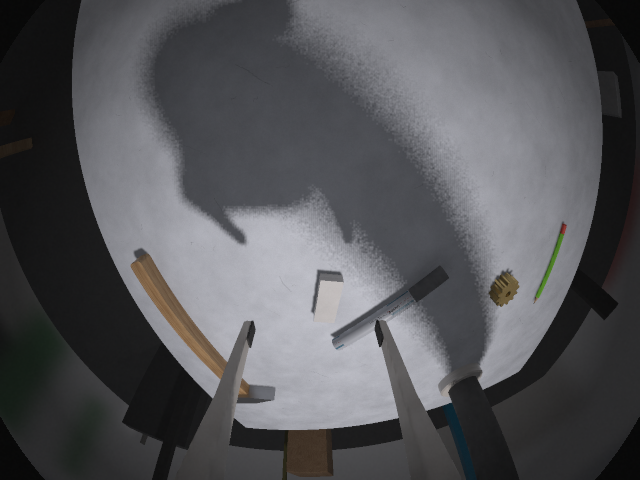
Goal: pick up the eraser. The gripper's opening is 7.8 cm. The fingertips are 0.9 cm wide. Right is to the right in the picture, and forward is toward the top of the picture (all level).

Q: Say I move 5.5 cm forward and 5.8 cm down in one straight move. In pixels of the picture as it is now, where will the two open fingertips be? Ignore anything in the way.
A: (261, 213) and (365, 213)

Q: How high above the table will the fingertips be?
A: 1.3 cm

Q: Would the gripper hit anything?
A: No

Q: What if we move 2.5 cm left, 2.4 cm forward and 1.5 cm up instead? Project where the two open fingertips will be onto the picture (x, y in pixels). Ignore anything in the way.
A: (200, 310) and (341, 316)

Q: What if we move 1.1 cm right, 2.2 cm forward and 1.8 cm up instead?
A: (261, 321) and (407, 318)
